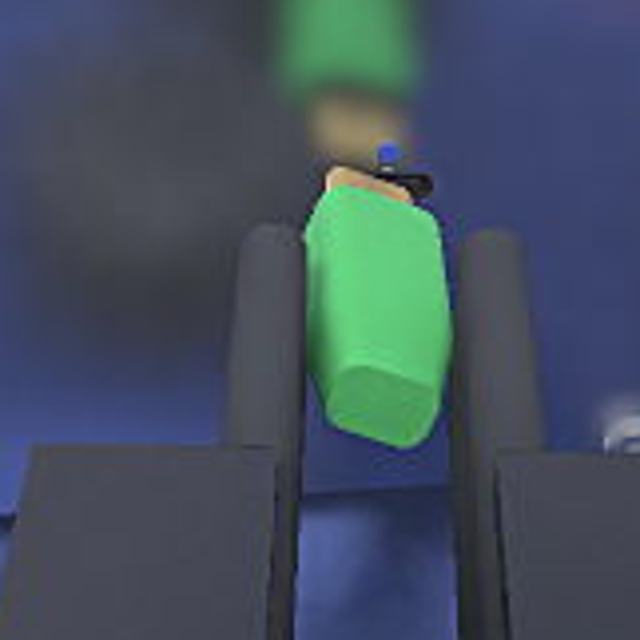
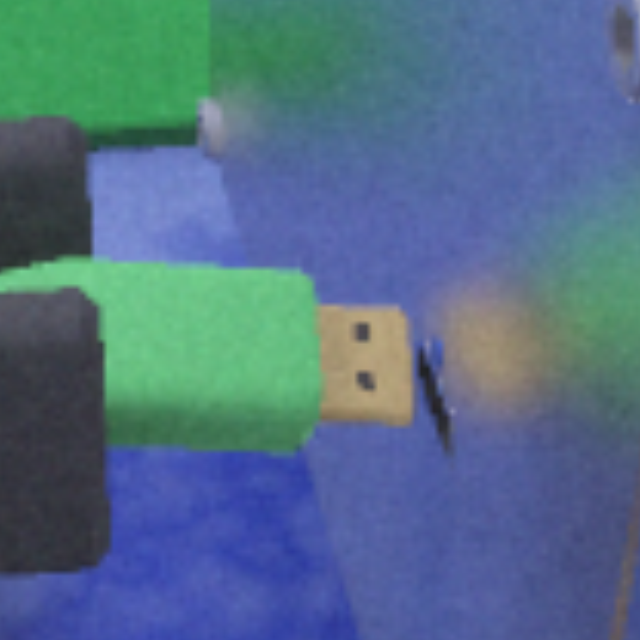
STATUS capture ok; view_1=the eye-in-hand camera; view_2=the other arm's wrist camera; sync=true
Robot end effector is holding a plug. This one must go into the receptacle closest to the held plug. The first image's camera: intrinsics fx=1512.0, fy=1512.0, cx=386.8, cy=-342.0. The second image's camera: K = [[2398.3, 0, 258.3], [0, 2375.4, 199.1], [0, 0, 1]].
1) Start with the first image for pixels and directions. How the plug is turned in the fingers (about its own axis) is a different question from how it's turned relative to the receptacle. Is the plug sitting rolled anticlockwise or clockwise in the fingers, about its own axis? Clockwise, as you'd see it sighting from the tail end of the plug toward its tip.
Clockwise
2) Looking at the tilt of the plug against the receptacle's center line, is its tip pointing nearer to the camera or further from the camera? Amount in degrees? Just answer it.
Further, 11°
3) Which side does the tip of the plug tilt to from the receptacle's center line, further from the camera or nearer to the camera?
Further
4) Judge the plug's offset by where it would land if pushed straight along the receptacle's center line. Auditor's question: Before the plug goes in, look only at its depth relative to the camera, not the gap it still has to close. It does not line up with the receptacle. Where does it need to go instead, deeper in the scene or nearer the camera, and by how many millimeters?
Deeper in the scene, 1.9 mm
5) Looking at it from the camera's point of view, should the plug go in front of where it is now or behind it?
behind
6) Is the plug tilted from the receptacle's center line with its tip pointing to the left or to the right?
Right
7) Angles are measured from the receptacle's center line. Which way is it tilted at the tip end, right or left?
right
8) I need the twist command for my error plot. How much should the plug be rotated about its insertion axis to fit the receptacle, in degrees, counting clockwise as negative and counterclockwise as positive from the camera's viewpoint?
22°
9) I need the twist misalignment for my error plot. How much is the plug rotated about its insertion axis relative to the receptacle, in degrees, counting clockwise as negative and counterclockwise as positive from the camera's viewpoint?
-22°
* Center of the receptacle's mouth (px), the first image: [386, 188]
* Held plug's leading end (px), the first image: [368, 187]
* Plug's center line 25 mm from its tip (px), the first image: [380, 370]
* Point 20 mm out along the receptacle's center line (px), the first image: [410, 361]
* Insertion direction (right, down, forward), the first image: [-0.10, -0.40, 0.91]
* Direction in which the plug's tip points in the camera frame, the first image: [-0.05, -0.23, 0.97]
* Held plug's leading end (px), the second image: [407, 367]
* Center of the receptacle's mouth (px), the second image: [435, 401]
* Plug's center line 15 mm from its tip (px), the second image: [184, 356]
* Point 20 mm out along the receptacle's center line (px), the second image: [135, 440]
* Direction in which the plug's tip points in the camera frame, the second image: [0.97, 0.06, 0.23]
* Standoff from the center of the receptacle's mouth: 1.5 mm
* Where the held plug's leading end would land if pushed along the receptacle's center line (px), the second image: [430, 364]
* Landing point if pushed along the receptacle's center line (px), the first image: [367, 175]
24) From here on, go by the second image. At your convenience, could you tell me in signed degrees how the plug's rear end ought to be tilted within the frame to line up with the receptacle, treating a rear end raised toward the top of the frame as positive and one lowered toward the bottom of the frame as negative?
-10°
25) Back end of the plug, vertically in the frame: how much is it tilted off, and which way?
10°, up
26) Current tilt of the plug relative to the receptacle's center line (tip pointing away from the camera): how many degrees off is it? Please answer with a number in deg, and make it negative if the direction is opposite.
5
